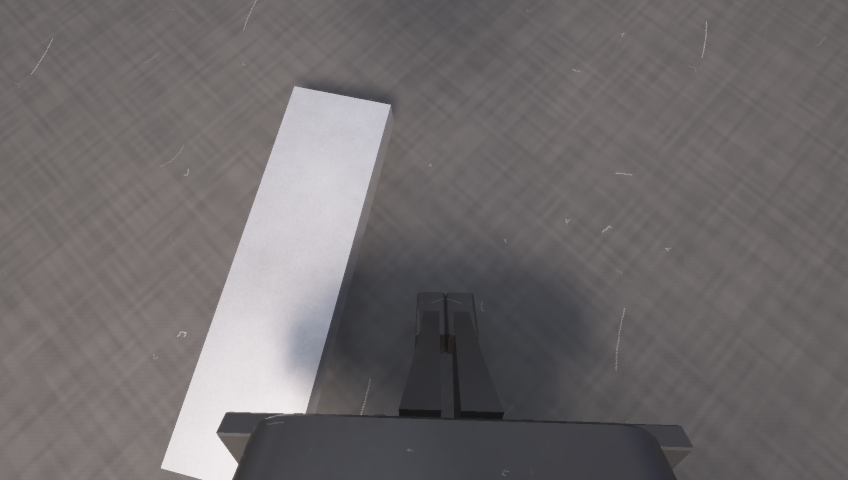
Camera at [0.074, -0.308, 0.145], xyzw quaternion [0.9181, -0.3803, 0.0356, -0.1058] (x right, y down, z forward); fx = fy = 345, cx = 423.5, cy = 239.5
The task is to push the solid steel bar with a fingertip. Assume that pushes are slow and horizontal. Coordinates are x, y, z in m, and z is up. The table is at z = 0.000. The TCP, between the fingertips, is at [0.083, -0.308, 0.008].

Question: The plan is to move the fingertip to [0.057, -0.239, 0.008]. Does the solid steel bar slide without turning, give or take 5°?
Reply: No

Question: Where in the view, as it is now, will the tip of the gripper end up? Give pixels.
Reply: [280, 225]

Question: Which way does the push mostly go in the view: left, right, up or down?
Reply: left

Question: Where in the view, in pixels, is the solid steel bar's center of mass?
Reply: [295, 268]
